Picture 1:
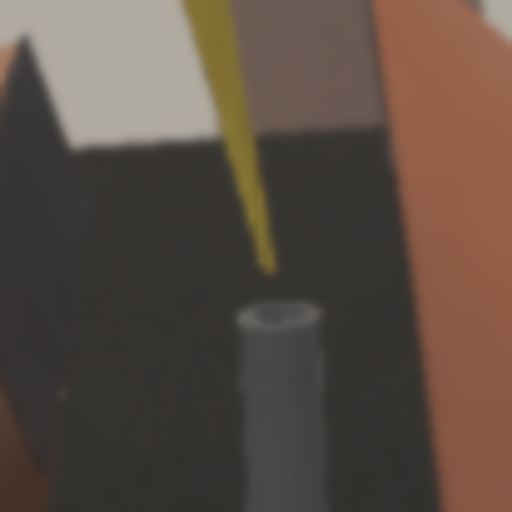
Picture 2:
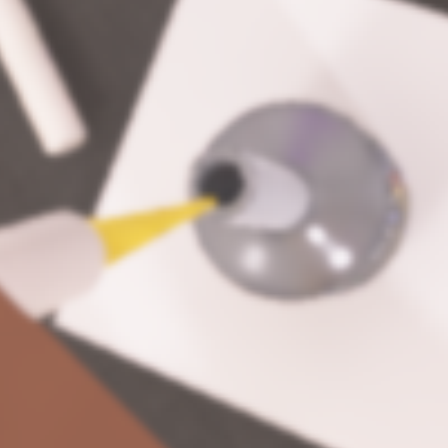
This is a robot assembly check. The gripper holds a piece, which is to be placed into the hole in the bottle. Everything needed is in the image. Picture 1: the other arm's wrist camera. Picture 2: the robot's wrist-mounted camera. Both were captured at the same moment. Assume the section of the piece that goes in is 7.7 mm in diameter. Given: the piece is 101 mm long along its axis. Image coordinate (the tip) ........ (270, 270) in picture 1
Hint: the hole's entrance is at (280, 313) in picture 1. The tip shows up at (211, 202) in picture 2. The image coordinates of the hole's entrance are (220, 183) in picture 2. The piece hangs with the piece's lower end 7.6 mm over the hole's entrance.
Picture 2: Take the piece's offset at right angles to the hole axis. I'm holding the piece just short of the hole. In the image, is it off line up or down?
down

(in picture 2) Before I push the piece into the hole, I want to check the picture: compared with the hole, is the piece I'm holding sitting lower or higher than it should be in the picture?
lower

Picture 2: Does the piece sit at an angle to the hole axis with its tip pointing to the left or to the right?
right

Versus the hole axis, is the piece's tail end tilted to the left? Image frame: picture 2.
yes

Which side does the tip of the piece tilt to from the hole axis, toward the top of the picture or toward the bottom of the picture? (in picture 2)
up

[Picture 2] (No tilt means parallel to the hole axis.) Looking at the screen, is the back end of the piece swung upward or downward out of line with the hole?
downward
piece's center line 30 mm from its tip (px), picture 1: (223, 75)
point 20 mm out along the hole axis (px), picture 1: (275, 181)
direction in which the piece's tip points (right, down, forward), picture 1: [0.21, 0.96, 0.19]
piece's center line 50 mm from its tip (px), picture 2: (69, 254)
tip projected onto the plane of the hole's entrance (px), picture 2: (221, 204)
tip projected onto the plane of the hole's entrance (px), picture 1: (272, 320)
